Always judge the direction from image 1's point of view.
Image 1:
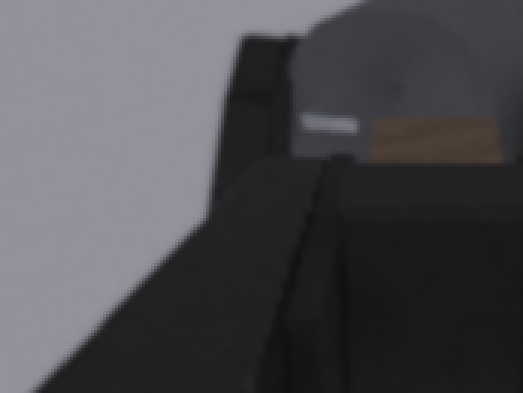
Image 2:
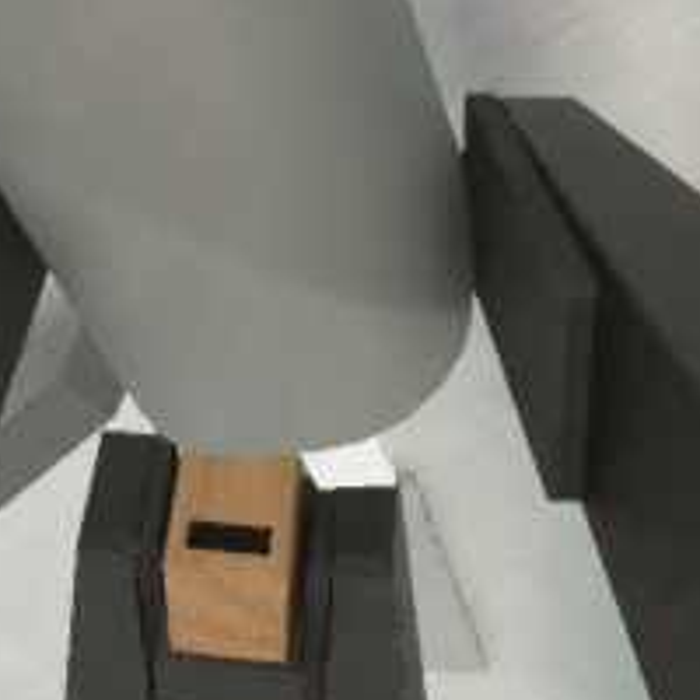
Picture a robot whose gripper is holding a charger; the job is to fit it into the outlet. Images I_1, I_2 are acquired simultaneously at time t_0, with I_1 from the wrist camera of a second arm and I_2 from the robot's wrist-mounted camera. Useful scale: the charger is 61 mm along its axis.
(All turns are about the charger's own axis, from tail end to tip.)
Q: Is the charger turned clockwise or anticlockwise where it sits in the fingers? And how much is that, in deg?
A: 9° anticlockwise
